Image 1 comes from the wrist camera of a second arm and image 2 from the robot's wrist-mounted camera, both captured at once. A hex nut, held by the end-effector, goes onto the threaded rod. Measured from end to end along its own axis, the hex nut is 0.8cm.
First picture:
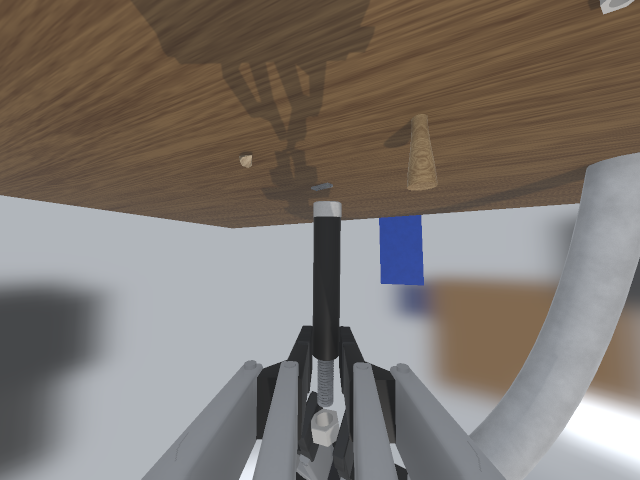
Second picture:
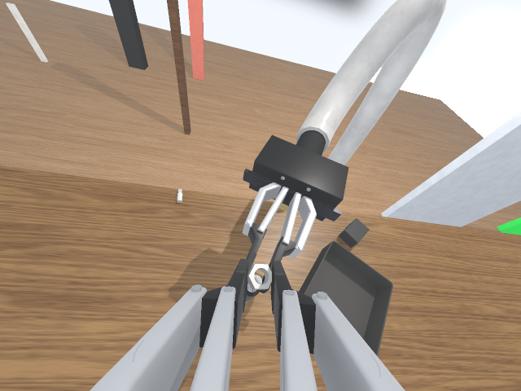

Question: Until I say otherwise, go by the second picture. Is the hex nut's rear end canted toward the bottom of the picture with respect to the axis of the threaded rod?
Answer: Yes

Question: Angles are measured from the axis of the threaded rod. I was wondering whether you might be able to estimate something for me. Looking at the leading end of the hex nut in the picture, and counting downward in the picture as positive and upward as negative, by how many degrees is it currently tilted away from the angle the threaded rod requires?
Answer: -3°
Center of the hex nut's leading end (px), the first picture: [324, 419]
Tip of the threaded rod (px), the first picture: [325, 402]
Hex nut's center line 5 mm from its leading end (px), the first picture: [325, 427]
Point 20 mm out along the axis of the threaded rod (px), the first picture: [324, 434]
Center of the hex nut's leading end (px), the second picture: [257, 277]
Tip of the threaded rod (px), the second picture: [256, 281]
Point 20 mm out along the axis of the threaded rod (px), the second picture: [260, 276]
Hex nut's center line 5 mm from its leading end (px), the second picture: [260, 276]
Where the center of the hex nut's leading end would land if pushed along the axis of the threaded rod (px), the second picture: [256, 279]
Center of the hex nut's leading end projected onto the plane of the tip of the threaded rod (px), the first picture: [324, 403]
